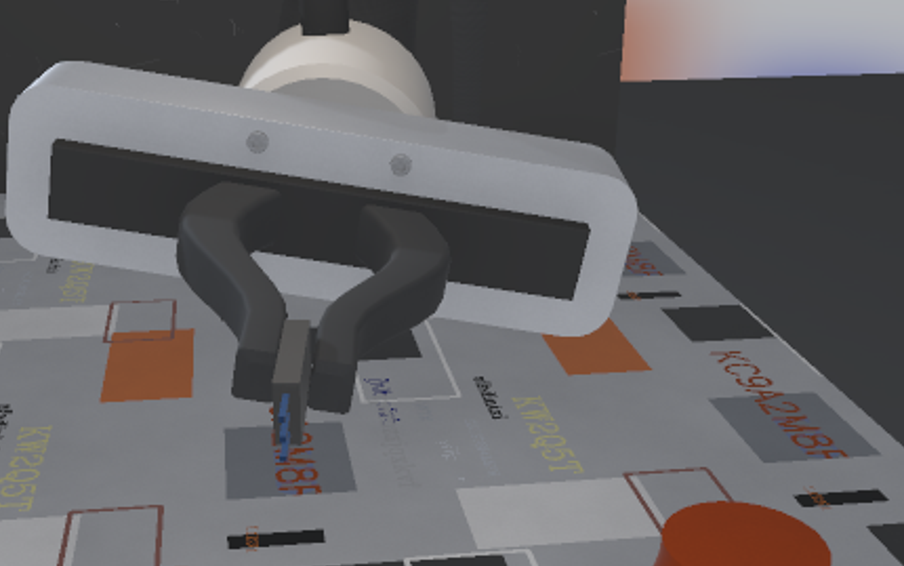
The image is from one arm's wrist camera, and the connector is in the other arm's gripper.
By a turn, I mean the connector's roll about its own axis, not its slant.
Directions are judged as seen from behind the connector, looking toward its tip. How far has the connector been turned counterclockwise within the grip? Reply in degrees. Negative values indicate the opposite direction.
-9
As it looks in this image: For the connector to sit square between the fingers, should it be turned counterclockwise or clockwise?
Clockwise
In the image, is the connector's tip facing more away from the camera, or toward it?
Toward
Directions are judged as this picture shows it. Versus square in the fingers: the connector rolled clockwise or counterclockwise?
Counterclockwise
